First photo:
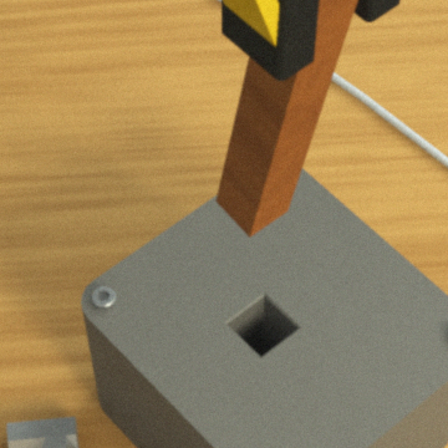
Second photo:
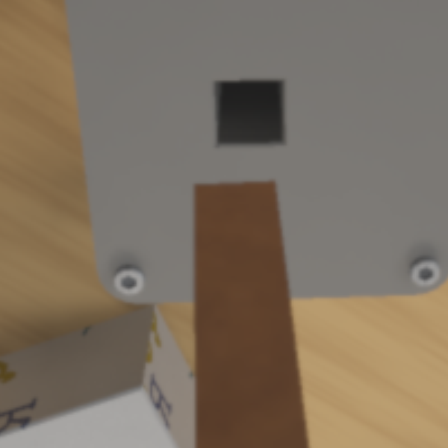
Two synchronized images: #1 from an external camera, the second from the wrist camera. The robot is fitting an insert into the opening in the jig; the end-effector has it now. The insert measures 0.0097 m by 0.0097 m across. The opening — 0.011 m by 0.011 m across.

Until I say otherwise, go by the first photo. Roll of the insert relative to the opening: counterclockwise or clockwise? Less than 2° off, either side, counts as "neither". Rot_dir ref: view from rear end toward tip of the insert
neither
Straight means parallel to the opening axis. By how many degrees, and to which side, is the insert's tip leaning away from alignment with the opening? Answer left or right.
8 degrees, left
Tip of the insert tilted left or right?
Left
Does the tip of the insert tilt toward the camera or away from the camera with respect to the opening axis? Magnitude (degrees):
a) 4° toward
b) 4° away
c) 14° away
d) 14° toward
b
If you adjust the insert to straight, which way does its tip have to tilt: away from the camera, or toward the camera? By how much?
Toward the camera, 4 degrees
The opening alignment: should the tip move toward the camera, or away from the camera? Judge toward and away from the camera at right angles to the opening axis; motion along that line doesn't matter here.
toward
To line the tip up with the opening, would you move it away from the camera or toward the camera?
toward
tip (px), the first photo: (251, 207)
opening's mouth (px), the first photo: (262, 325)
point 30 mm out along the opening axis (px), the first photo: (267, 243)
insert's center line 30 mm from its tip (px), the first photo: (279, 109)
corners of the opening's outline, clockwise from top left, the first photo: (226, 323), (264, 295), (298, 327), (260, 356)
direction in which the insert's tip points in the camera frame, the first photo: [-0.16, 0.41, 0.90]
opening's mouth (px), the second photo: (249, 113)
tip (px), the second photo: (235, 213)
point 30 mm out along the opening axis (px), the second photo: (249, 198)
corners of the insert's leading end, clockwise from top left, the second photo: (193, 182), (275, 178), (275, 242), (198, 246)
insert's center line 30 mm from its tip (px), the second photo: (247, 399)
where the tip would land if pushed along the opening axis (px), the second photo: (238, 95)
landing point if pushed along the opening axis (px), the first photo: (247, 320)
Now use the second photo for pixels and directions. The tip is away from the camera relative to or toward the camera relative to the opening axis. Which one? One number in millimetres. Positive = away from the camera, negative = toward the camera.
-3
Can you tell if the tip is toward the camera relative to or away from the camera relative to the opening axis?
toward
